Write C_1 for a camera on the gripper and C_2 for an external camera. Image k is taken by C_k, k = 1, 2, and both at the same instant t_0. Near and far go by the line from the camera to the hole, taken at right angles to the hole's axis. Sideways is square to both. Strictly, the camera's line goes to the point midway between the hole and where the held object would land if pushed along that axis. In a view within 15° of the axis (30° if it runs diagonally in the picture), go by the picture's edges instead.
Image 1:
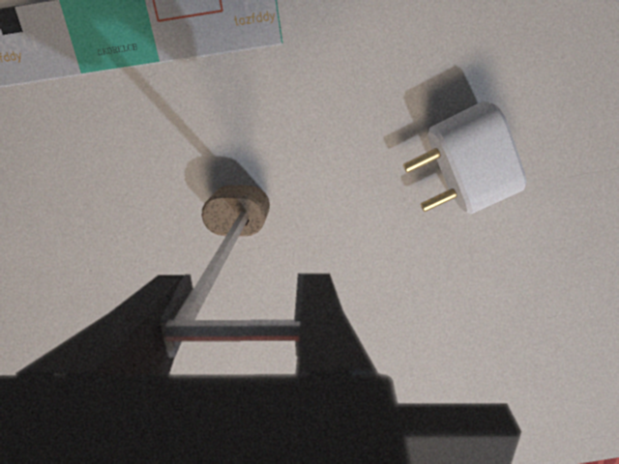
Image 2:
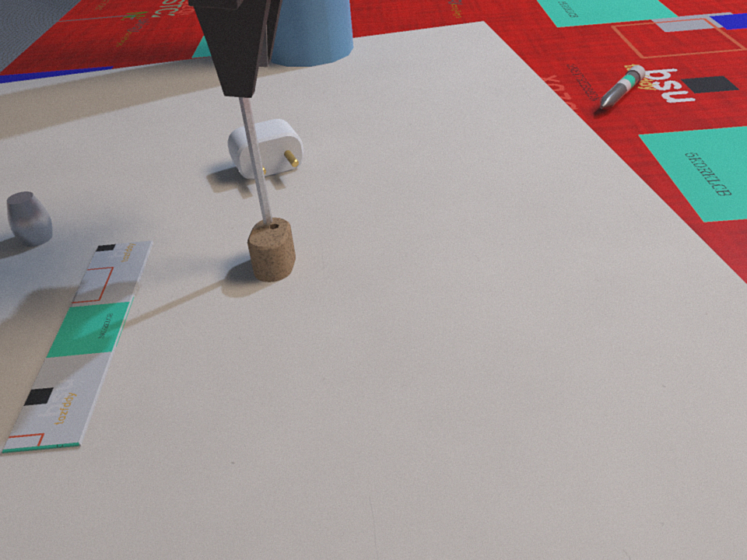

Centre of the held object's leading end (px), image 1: (244, 216)
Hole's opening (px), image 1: (243, 220)
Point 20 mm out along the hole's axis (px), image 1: (234, 236)
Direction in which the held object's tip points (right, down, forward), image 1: [0.02, -0.33, 0.94]
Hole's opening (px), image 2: (273, 226)
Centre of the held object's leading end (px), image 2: (268, 222)
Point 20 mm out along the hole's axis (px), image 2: (266, 188)
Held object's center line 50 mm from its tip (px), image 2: (248, 121)
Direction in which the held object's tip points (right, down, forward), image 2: [0.08, 0.80, 0.59]
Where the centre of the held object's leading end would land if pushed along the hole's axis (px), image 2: (268, 225)
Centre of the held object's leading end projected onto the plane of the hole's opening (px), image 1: (244, 214)

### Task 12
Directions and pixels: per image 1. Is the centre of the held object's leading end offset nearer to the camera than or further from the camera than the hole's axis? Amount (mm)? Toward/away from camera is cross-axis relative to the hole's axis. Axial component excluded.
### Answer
Nearer, 2.6 mm

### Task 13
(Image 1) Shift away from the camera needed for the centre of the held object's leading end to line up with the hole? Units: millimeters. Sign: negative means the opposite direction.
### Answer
+2.6

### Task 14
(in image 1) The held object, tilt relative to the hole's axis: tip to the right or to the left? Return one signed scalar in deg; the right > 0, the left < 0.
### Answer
0
